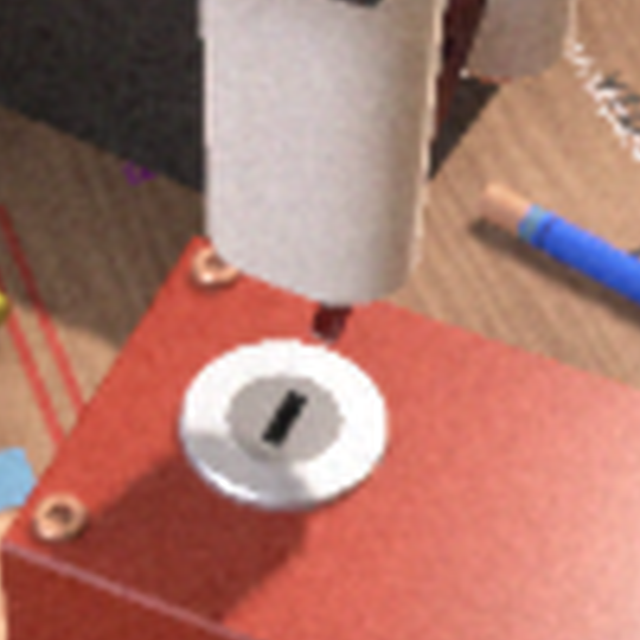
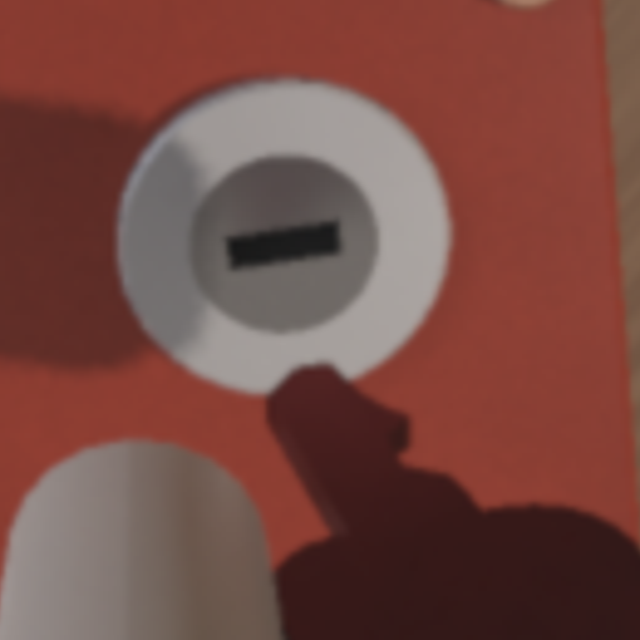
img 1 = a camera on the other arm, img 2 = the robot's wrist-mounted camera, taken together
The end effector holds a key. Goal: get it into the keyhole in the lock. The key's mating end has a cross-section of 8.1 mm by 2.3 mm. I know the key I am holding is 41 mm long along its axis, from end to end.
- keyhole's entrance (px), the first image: (284, 418)
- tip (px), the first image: (327, 336)
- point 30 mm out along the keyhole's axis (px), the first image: (302, 233)
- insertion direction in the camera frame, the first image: [-0.03, 0.54, 0.84]
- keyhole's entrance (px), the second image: (283, 245)
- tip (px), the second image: (312, 379)
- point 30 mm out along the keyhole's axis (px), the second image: (325, 411)
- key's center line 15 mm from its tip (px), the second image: (389, 496)
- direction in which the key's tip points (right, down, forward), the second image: [-0.20, -0.42, 0.88]
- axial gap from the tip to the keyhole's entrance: 16 mm
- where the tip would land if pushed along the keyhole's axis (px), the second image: (291, 295)
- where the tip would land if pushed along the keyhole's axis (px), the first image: (316, 429)
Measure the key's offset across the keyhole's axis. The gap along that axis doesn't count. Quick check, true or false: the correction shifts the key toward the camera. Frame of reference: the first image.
False
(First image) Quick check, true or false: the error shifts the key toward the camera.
True
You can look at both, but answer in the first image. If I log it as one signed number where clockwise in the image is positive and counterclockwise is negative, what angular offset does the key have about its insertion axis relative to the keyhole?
5°
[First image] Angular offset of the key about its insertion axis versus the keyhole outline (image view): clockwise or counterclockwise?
clockwise
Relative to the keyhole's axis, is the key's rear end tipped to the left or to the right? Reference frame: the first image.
right
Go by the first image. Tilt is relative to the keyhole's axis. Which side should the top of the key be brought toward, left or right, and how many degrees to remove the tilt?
Left, 10°
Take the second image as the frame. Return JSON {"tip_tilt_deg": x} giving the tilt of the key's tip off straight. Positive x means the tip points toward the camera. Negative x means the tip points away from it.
{"tip_tilt_deg": 8}
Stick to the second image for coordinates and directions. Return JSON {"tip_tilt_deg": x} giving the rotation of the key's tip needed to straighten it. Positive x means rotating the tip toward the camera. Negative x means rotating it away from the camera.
{"tip_tilt_deg": -8}
